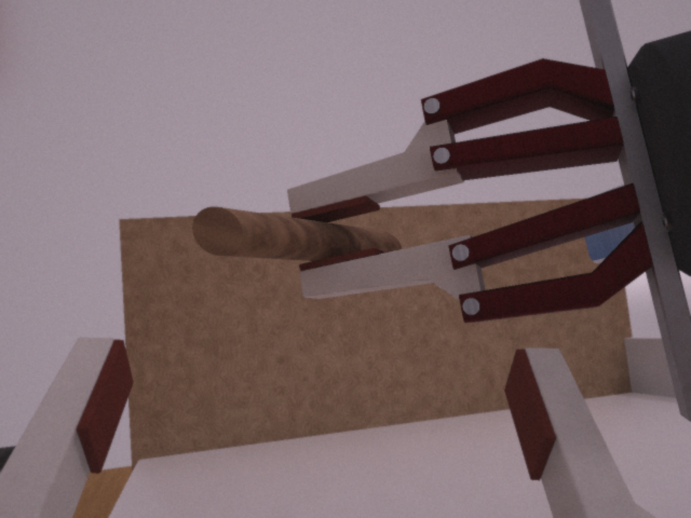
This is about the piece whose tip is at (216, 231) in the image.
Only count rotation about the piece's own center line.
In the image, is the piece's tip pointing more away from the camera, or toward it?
toward
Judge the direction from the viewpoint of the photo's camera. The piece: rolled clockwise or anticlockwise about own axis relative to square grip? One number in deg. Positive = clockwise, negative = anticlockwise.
+27
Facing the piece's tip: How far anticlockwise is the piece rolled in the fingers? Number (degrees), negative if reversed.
-27
